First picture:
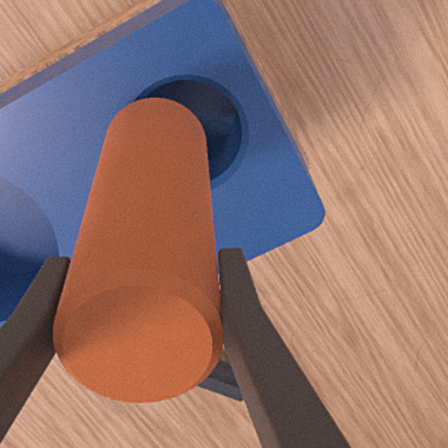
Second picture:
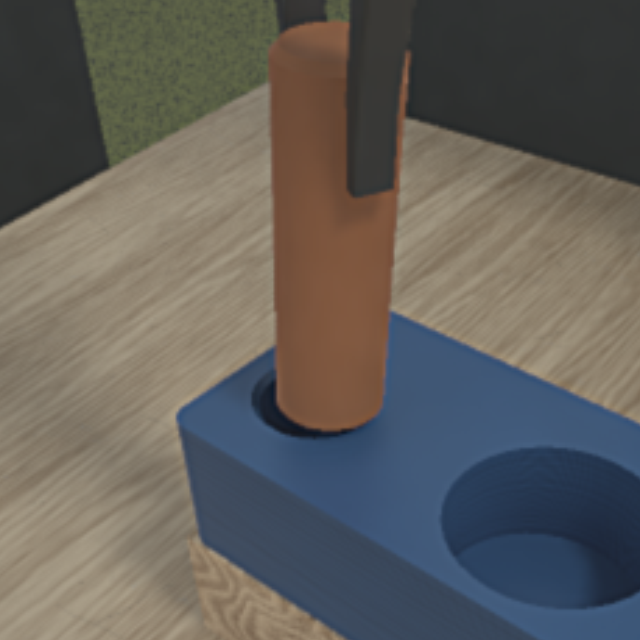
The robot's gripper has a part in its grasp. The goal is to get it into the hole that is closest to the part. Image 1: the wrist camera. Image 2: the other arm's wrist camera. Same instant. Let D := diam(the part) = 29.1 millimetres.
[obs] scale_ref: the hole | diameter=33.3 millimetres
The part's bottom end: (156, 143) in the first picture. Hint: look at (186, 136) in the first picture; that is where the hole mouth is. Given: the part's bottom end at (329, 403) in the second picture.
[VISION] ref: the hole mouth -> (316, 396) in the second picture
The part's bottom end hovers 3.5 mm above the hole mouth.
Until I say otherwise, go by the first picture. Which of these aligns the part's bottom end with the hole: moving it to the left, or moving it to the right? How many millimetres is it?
8.5 mm right
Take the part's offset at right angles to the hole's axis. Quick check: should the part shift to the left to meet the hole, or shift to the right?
It should shift to the right.
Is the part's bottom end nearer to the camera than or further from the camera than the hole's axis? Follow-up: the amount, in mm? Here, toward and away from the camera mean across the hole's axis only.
2.0 mm further
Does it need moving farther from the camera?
No.
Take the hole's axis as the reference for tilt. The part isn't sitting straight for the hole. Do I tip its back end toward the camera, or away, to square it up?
Toward
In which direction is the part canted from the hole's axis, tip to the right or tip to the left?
left
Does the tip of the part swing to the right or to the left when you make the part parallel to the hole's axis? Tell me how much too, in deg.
1.9° right
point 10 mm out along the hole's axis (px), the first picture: (185, 148)
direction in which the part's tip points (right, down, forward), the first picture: [-0.01, -0.45, 0.89]
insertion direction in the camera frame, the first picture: [0.02, -0.39, 0.92]
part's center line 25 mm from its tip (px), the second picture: (331, 321)
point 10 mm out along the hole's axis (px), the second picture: (315, 366)
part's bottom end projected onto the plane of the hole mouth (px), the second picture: (330, 413)
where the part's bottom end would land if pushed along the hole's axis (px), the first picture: (156, 139)
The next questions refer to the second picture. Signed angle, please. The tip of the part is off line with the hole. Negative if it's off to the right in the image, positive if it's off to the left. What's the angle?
3.0°
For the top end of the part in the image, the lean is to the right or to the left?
right
